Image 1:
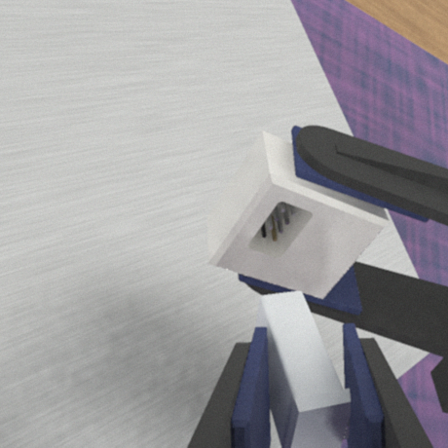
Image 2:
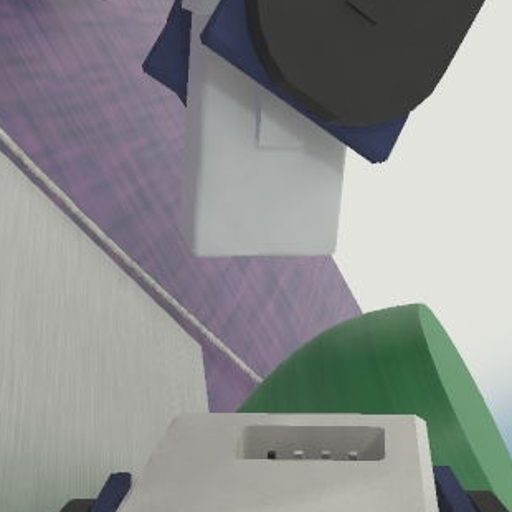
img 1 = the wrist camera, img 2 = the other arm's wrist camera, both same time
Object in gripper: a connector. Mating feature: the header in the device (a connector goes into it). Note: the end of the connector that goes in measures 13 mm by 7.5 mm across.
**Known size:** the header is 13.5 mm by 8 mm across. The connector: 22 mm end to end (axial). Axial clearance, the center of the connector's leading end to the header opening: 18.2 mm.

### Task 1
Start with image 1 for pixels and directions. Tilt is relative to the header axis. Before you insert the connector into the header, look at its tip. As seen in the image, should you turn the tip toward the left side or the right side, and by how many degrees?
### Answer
The right side, 9.4 degrees
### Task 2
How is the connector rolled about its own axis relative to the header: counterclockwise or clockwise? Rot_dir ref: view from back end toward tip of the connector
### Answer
counterclockwise
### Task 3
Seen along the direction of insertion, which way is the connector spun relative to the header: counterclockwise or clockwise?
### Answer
It's spun counterclockwise.
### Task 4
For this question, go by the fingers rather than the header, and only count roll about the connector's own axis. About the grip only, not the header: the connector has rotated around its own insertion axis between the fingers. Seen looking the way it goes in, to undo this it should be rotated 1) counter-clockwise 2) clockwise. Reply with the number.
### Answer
1
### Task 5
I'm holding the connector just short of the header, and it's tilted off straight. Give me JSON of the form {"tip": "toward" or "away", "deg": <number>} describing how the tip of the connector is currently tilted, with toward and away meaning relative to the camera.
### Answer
{"tip": "away", "deg": 1.8}
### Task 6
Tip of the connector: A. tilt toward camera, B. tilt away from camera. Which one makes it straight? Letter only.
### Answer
A
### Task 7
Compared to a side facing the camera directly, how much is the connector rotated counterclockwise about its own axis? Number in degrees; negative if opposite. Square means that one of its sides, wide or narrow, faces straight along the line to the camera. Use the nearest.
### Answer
-20.4
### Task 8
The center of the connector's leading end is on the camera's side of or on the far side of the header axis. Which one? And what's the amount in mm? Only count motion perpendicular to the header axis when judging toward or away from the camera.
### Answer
far side, 3.4 mm
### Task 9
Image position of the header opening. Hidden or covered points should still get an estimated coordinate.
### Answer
(279, 230)
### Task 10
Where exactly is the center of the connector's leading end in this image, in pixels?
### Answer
(276, 319)
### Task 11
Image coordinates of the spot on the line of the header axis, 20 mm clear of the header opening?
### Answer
(293, 312)
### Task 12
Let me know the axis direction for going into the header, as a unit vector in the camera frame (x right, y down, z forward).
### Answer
[-0.15, -0.57, 0.81]
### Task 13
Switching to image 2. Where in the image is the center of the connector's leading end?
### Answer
(256, 243)
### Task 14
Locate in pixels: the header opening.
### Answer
(310, 442)
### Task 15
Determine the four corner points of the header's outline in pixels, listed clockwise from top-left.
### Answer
(243, 425), (384, 426), (385, 461), (230, 459)
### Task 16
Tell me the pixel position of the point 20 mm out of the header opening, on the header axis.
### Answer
(305, 224)
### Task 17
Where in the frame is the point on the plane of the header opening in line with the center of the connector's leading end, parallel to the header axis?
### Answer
(261, 439)
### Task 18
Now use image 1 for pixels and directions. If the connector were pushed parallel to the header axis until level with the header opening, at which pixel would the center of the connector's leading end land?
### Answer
(266, 245)
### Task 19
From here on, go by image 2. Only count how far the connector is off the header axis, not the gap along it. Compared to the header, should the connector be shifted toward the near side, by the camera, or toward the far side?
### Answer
Toward the near side, 1.0 mm.
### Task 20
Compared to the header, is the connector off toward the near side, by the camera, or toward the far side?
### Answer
Toward the far side, 1.0 mm.
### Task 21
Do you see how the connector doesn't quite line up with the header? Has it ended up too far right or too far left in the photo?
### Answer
It's ended up too far left.
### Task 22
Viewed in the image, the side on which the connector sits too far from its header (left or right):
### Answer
Left
